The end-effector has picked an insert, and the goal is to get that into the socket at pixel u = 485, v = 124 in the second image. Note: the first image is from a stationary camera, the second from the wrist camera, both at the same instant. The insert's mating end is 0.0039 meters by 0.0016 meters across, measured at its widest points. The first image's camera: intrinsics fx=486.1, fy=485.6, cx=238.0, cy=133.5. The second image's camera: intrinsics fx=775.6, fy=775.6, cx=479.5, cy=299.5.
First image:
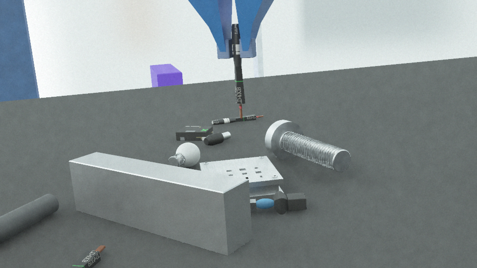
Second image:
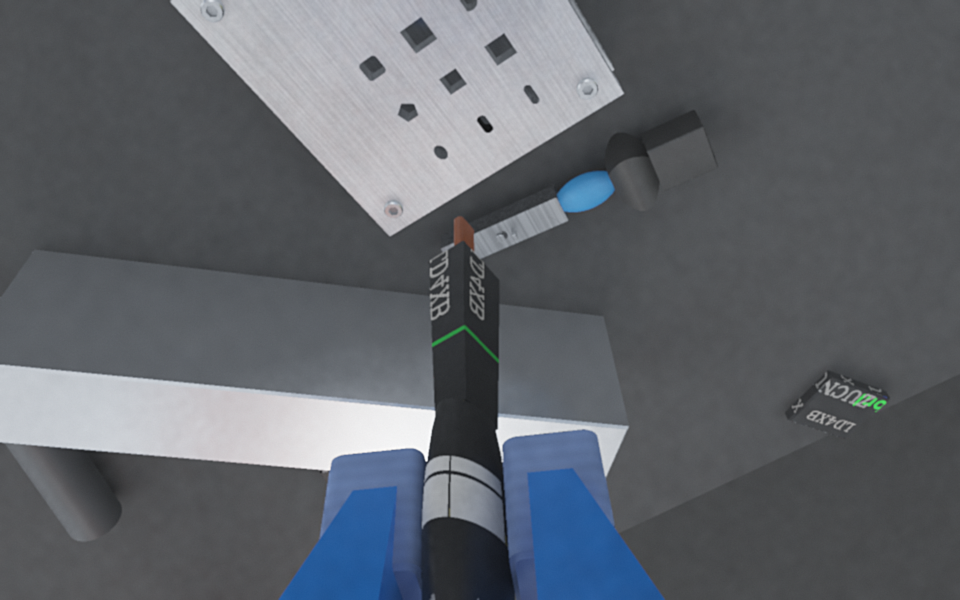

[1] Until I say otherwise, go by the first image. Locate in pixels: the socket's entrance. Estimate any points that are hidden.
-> [247, 178]
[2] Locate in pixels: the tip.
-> [241, 117]
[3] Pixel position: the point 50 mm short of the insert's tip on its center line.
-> [237, 53]
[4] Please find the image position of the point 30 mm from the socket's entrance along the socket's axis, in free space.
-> [244, 141]
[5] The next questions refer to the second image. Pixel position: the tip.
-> [463, 225]
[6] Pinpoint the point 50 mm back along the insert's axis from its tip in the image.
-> [467, 488]
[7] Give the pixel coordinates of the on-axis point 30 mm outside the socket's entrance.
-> [491, 202]
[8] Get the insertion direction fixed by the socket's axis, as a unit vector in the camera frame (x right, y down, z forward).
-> [-0.03, -0.64, 0.77]
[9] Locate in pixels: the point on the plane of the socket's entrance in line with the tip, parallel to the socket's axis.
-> [460, 94]
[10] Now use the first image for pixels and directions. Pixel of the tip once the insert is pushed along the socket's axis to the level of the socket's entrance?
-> [244, 174]
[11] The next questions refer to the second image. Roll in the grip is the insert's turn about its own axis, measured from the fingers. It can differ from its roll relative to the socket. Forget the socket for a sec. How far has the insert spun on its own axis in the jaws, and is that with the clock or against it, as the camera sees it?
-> 28.8 degrees against the clock
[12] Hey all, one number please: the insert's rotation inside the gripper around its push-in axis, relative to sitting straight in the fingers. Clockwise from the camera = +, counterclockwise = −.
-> -28.8°
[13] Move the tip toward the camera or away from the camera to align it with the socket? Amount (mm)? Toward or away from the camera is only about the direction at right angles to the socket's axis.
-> away, 7 mm
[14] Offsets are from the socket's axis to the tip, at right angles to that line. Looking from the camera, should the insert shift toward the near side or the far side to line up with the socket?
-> Far side
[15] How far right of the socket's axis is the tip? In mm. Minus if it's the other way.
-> -5
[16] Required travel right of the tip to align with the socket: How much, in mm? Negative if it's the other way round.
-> +5
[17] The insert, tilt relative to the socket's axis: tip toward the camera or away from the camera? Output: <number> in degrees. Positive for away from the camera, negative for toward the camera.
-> +0.5
